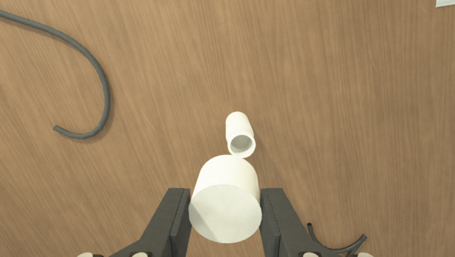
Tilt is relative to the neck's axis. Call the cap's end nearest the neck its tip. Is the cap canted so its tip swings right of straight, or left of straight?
Right
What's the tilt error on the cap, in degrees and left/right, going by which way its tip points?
4° right
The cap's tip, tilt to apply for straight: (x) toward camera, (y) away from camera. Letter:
y
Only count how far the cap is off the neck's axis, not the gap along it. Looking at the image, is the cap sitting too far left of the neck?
Yes
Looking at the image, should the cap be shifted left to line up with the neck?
No
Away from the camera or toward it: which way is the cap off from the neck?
toward
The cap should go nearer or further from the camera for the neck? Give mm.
Further, 11 mm.
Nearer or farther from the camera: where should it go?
farther
